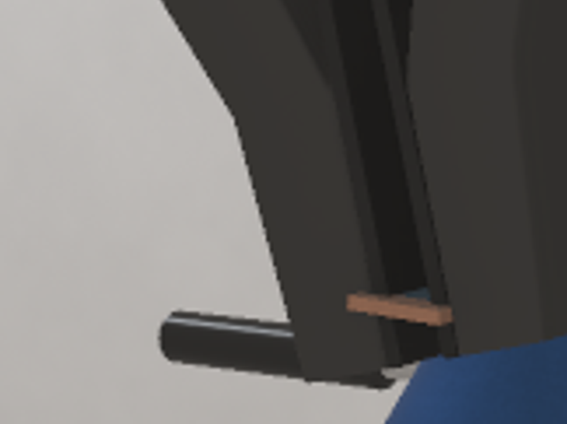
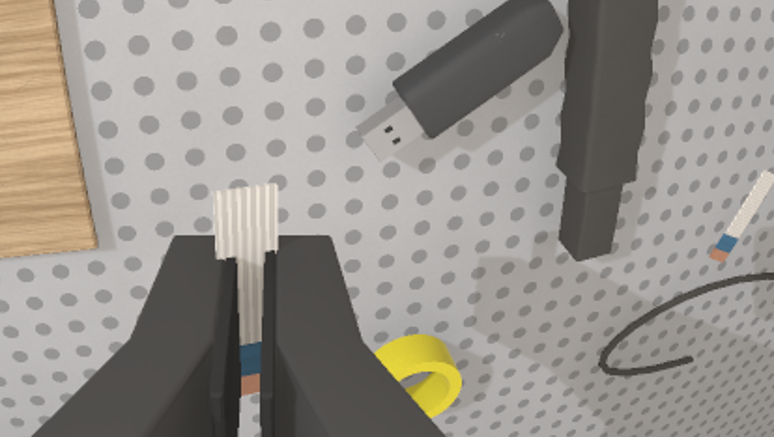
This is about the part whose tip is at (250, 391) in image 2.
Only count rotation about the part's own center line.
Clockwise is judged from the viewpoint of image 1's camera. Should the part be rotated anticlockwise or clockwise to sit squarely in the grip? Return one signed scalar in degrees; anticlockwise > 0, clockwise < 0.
19
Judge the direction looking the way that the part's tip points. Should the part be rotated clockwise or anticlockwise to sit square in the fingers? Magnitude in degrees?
clockwise, 19°
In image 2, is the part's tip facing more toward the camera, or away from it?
away
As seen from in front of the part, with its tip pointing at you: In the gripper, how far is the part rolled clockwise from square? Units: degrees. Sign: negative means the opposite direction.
19
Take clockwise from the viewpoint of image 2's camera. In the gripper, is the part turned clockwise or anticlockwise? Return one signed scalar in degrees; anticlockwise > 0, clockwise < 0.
19
